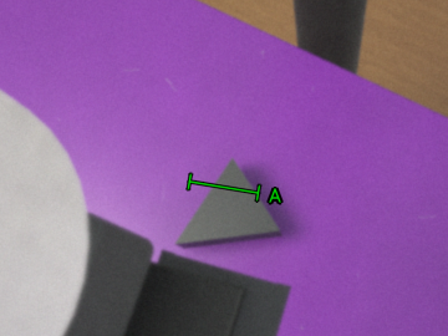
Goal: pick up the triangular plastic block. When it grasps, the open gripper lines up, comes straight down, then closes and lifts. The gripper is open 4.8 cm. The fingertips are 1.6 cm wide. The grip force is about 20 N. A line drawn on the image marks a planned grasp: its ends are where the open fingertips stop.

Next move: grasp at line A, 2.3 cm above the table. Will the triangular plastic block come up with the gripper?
No.
